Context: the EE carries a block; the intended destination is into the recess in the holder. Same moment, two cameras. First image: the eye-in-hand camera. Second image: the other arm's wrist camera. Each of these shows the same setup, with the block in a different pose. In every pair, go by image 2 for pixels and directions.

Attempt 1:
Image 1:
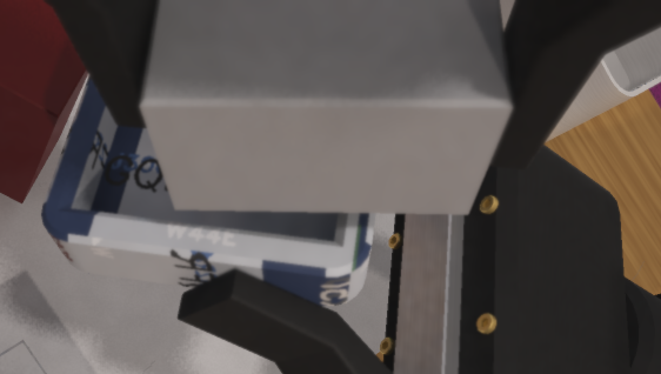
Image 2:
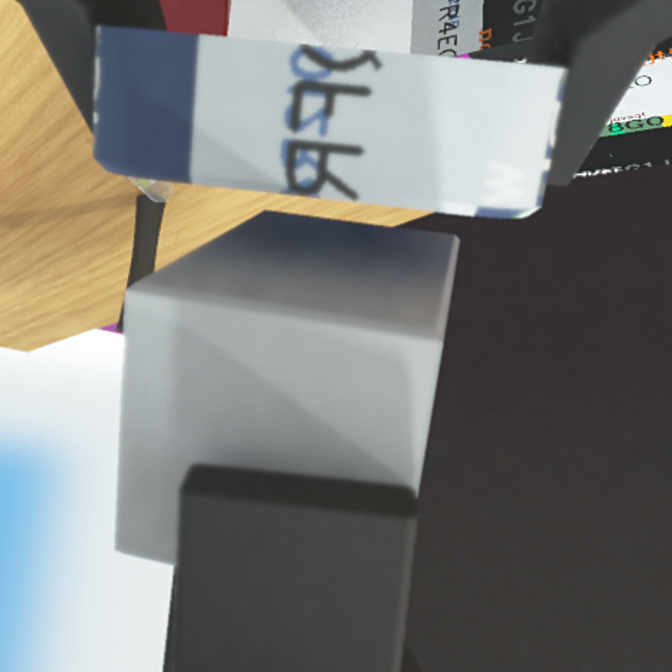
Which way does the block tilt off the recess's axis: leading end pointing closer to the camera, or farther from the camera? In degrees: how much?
0°
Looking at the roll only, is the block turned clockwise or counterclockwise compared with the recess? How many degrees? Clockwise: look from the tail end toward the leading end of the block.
7° counterclockwise
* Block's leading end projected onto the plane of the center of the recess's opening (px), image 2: (335,186)
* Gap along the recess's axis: 9 mm

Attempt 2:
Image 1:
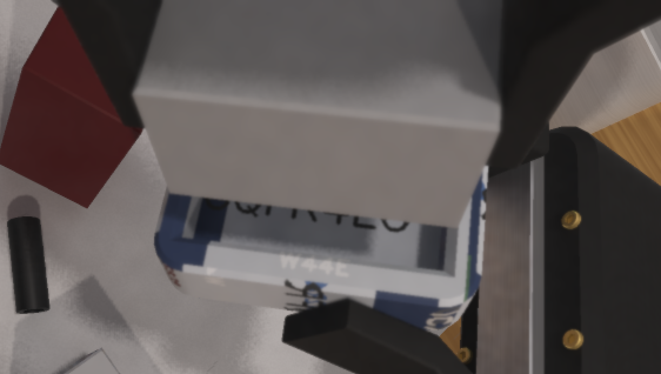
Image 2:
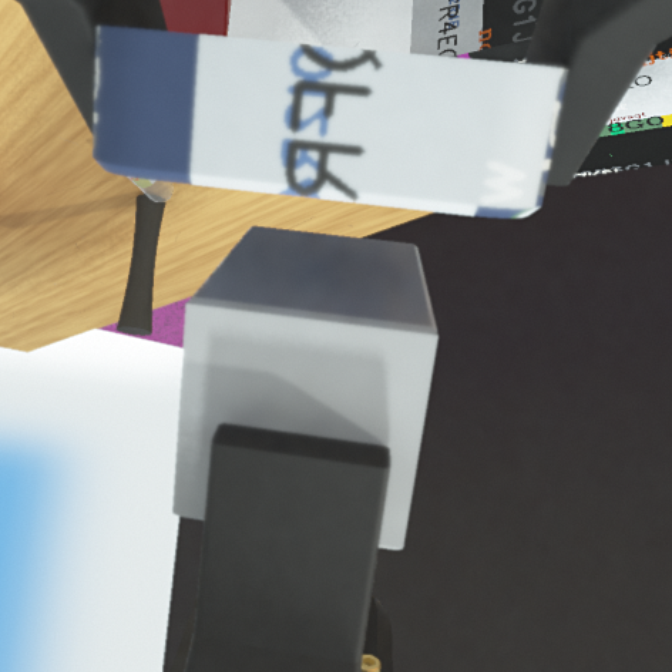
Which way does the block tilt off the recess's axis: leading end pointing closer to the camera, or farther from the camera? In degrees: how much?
0°
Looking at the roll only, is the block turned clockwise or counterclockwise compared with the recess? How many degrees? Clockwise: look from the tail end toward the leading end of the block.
0°
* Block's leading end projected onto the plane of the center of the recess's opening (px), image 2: (335,166)
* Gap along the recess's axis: 15 mm

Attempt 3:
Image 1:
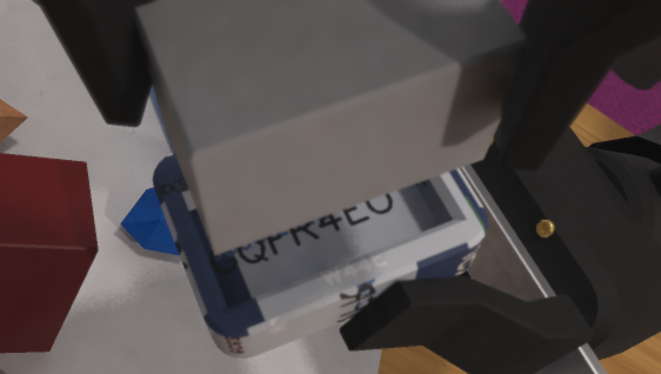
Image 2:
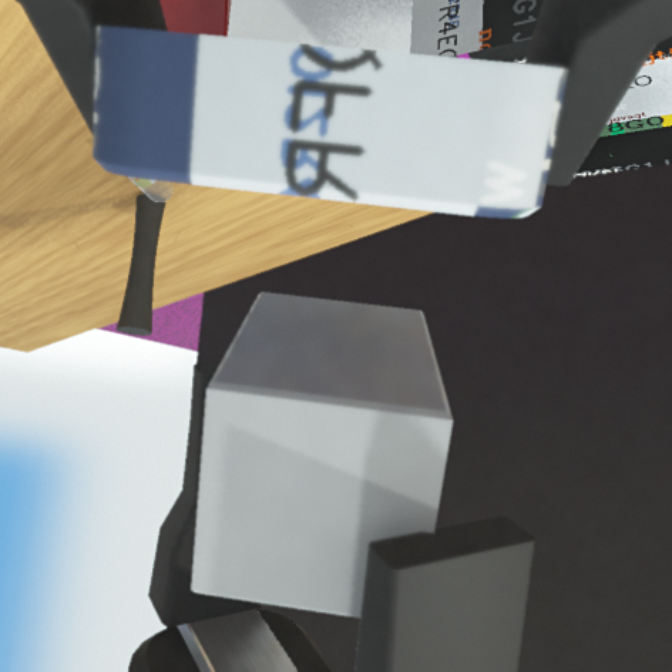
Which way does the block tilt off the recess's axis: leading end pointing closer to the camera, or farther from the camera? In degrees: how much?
2° farther
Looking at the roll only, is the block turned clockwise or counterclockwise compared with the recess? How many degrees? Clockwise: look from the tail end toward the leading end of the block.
1° clockwise
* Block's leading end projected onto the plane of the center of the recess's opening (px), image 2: (357,168)
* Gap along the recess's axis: 27 mm

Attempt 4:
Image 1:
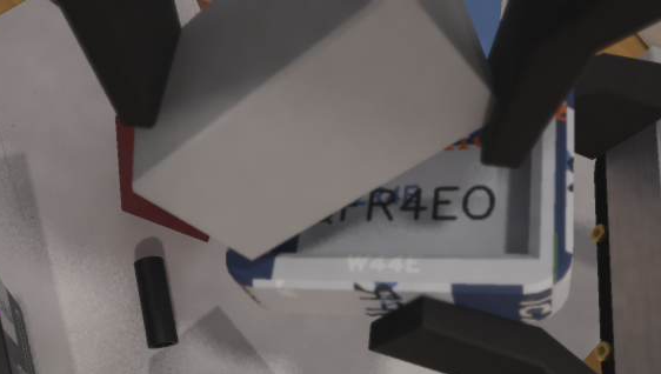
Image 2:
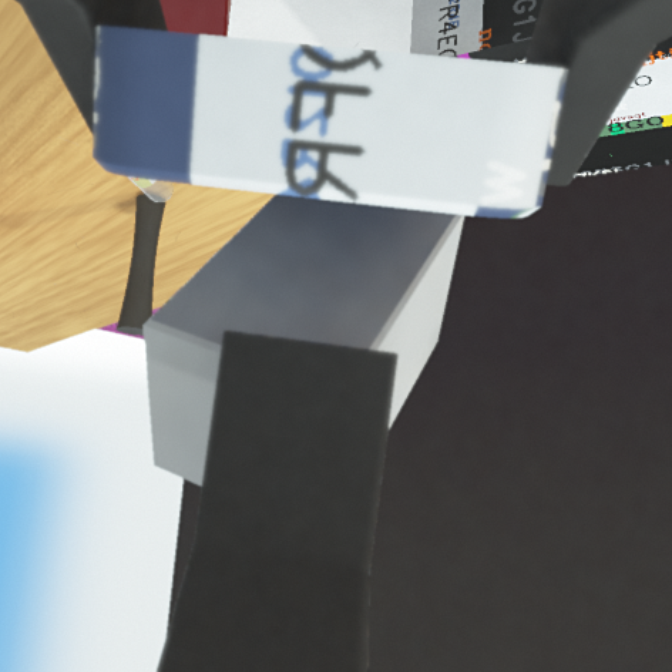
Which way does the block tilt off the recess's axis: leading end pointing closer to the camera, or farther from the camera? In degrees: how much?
22° closer
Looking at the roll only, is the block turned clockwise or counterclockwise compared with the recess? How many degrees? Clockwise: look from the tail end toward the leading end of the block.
18° counterclockwise
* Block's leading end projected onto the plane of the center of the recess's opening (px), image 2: (331,163)
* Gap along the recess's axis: 15 mm

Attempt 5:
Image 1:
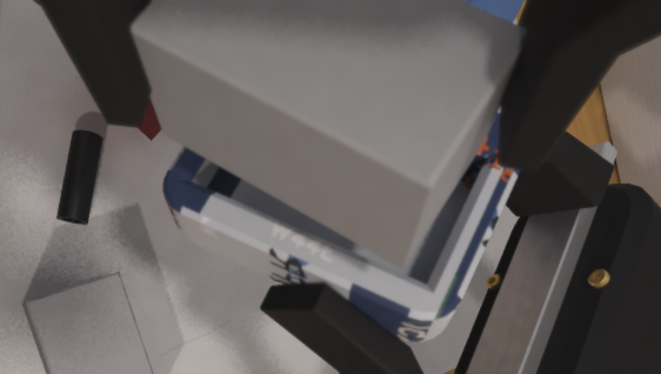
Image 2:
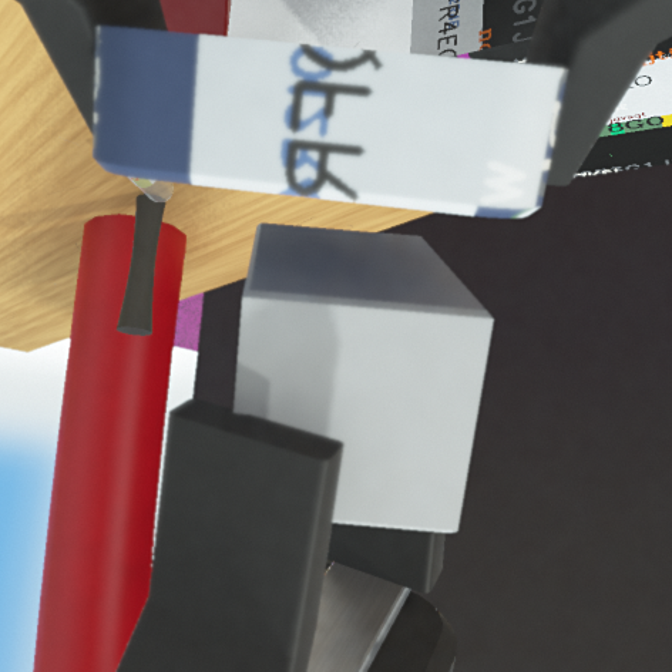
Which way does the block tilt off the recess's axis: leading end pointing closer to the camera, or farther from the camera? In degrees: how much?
1° farther
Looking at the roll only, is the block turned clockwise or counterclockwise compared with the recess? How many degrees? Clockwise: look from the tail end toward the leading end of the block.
6° clockwise
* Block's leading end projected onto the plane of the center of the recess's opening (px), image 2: (363,167)
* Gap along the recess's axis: 14 mm
